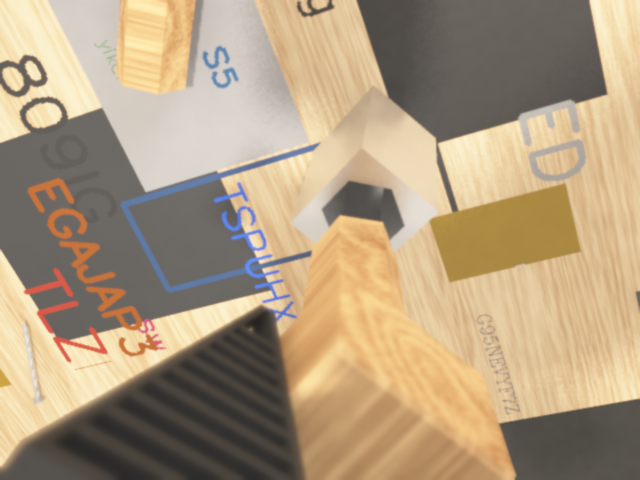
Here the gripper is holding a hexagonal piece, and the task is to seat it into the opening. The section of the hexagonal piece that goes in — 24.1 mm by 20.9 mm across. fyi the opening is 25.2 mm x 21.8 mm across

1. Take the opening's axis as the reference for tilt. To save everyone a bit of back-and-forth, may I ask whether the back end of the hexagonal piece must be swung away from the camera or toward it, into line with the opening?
Away
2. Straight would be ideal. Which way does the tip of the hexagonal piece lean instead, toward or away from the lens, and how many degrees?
Away from the lens, 11°
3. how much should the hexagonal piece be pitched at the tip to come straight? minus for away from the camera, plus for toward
+11°
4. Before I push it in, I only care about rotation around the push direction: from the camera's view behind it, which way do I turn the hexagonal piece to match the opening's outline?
Clockwise
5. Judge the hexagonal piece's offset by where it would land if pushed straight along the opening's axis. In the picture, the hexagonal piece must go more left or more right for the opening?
More right
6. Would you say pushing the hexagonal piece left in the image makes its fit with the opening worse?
Yes
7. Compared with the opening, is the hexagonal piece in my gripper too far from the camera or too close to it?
It's too far from the camera.
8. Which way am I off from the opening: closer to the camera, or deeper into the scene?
Deeper into the scene.
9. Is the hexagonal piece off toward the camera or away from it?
away
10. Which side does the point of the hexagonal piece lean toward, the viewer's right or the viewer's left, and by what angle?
The viewer's left, 3°
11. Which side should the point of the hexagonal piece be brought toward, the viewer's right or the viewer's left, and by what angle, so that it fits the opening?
The viewer's right, 3°
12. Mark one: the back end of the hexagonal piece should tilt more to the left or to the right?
left
